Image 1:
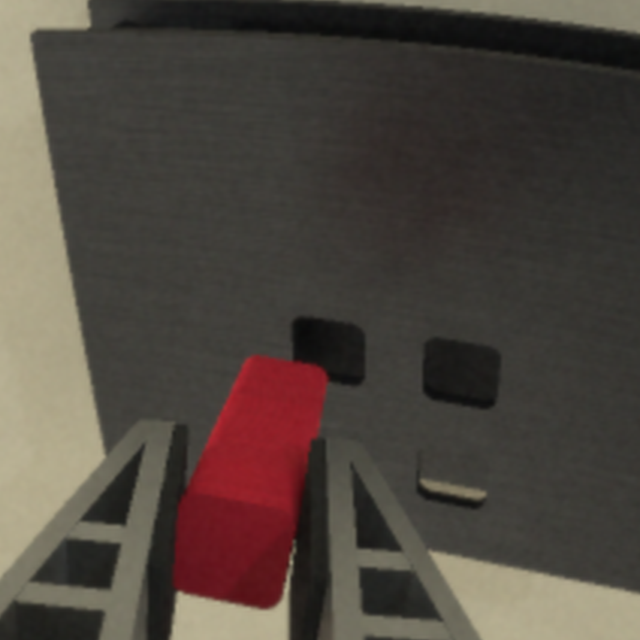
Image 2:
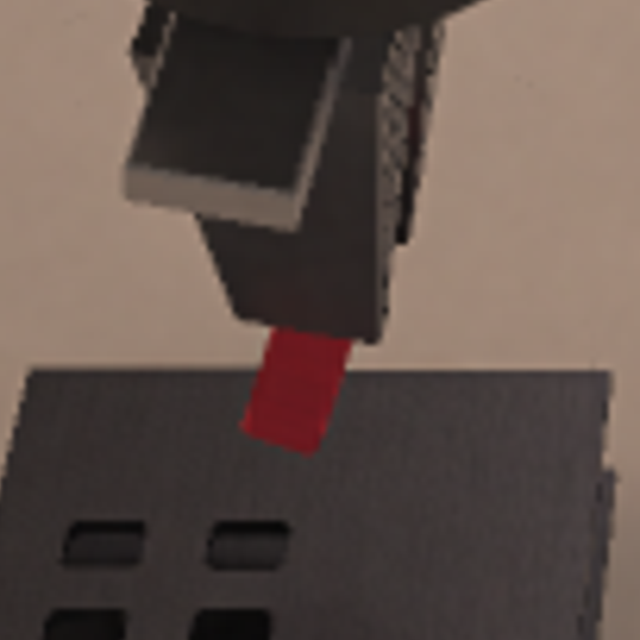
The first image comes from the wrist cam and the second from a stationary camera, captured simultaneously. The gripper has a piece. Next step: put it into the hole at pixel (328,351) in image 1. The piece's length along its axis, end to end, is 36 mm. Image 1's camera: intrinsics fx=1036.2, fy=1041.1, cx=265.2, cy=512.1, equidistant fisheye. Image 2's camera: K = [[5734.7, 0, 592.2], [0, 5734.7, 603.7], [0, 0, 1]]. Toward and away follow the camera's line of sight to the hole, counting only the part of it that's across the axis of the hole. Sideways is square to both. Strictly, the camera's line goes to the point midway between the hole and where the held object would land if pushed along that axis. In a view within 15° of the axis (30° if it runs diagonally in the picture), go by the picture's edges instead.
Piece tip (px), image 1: (281, 400)
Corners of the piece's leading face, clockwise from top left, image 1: (245, 352), (329, 368), (315, 446), (233, 431)
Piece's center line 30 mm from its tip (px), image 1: (241, 520)
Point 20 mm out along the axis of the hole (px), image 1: (278, 446)
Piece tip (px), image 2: (287, 416)
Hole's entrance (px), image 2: (247, 545)
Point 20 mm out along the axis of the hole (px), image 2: (233, 410)
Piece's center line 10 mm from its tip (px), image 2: (304, 363)
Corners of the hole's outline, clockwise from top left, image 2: (212, 520), (292, 521), (283, 570), (202, 569)
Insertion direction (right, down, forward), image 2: [0.05, 0.79, 0.61]
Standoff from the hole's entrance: 0.019 m
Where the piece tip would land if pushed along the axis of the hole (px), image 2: (299, 547)
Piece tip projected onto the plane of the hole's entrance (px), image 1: (330, 310)

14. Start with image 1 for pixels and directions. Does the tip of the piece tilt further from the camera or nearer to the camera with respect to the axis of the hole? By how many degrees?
Further, 21°

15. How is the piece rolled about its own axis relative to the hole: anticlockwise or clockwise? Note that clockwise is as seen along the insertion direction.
Clockwise

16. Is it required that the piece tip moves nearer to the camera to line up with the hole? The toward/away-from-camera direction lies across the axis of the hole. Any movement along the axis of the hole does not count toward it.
No

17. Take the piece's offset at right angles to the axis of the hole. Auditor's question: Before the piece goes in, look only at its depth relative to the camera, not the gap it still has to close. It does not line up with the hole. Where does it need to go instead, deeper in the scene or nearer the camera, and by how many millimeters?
Deeper in the scene, 6 mm

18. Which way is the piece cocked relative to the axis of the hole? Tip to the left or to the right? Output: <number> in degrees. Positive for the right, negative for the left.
-4

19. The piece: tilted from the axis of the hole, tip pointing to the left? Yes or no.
Yes
